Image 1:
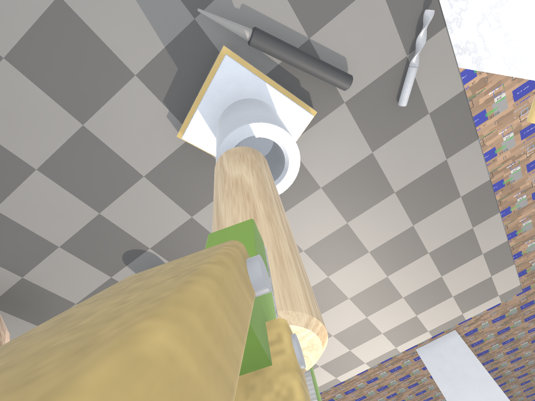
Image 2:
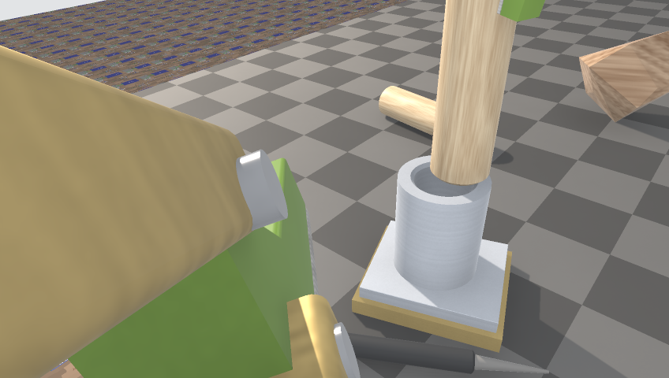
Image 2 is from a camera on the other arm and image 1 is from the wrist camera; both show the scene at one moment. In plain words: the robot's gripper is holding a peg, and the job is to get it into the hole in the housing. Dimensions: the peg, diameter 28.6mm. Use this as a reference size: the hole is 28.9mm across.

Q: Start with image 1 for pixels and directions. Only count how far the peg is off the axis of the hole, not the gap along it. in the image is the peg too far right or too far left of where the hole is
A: too far left

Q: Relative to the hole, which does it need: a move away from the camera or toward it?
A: toward

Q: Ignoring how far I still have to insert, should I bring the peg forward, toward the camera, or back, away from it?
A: I should bring it forward.

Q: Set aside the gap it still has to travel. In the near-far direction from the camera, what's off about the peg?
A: It's too far from the camera.
